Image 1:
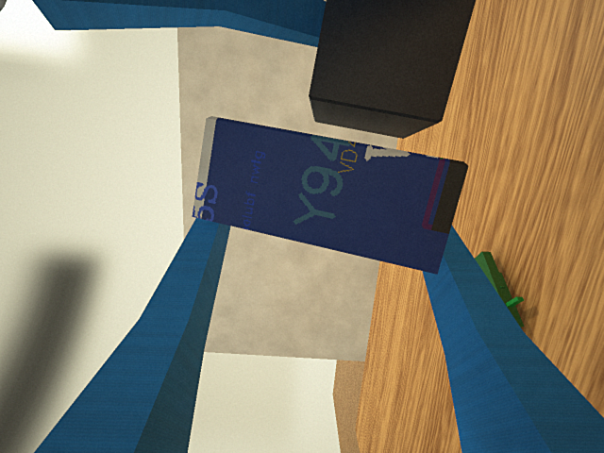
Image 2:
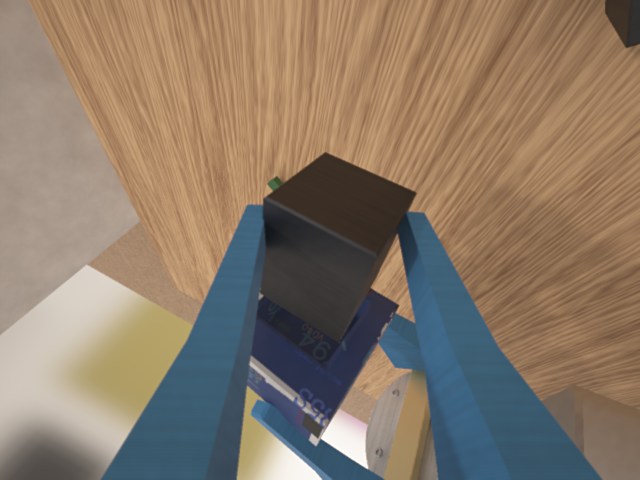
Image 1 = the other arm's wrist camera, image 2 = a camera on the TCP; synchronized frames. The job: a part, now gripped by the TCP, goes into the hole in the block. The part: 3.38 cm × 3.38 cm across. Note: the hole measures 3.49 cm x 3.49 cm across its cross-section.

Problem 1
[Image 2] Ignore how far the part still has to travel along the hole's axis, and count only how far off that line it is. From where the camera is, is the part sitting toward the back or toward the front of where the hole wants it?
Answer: back

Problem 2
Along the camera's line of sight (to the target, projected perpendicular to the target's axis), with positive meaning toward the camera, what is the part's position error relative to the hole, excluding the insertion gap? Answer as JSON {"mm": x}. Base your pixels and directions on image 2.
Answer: {"mm": -2}

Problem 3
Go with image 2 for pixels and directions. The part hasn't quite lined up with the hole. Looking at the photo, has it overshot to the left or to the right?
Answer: It has overshot to the right.

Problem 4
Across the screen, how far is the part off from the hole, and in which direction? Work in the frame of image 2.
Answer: 1 mm to the right

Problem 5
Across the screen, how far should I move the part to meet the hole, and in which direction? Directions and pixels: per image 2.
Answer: 1 mm to the left

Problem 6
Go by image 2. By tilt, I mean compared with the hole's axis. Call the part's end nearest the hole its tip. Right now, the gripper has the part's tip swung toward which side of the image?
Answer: Left

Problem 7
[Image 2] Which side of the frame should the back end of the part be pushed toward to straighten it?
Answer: Left

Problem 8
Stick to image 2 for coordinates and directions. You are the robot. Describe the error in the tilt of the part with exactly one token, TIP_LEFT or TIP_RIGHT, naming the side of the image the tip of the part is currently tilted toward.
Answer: TIP_LEFT

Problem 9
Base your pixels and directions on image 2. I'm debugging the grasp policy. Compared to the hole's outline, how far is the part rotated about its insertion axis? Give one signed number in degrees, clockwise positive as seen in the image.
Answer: -5°

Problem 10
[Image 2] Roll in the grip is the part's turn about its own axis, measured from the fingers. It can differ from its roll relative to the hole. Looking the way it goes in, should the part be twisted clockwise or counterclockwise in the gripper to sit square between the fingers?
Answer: It should be twisted counterclockwise in the gripper.
